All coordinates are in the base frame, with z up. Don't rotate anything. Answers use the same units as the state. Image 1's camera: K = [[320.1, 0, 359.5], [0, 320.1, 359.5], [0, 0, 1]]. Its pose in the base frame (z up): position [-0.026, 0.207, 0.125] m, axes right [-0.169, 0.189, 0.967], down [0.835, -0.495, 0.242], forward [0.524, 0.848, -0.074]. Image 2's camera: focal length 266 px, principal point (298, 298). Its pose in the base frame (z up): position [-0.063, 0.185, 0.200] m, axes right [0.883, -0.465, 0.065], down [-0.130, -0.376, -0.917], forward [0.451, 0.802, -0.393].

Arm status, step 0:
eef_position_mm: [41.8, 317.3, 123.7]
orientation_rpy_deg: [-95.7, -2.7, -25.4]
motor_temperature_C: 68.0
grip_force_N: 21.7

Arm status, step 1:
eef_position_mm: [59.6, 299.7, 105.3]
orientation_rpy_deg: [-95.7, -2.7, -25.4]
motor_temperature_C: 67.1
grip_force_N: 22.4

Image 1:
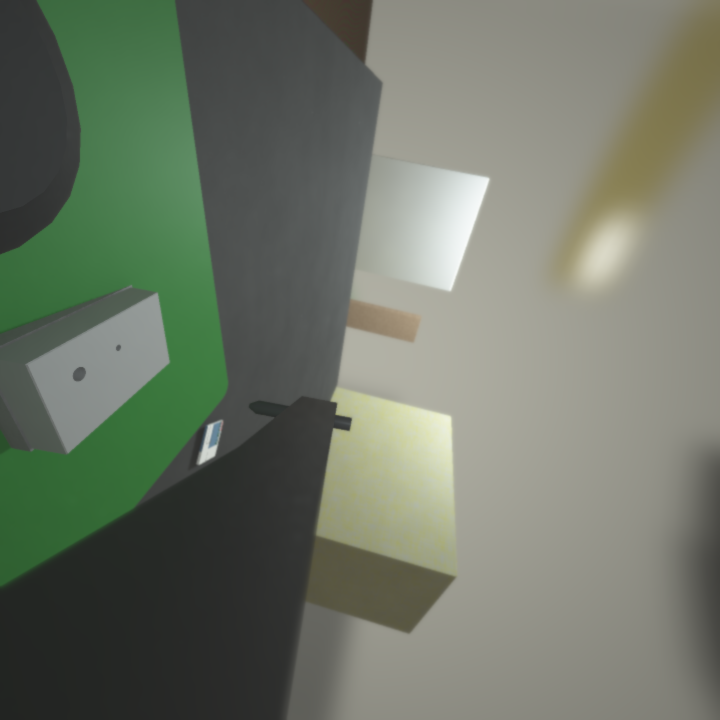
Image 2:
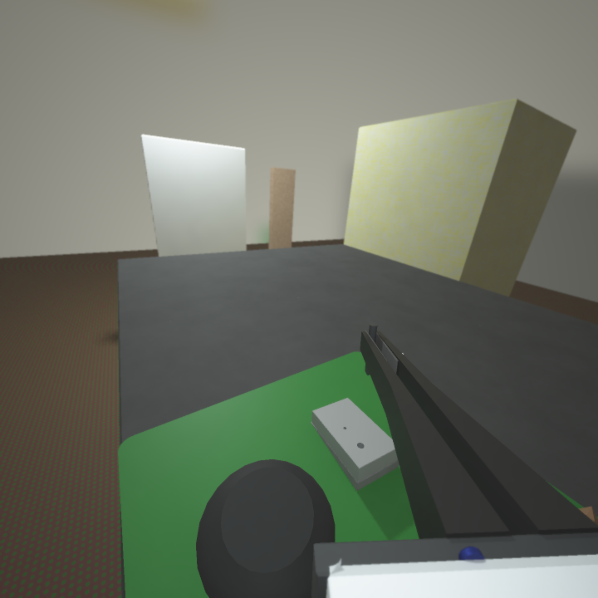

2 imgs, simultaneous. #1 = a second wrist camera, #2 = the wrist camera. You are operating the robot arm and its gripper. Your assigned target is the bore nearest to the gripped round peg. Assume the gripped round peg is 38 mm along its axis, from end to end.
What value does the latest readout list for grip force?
22.4 N
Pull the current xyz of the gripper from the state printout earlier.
[59.6, 299.7, 105.3]
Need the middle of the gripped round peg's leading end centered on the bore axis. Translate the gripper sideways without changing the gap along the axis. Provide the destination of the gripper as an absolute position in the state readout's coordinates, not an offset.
[59.5, 299.6, 105.3]
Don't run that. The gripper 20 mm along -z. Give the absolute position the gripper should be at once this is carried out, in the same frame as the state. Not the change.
[59.6, 299.7, 85.3]
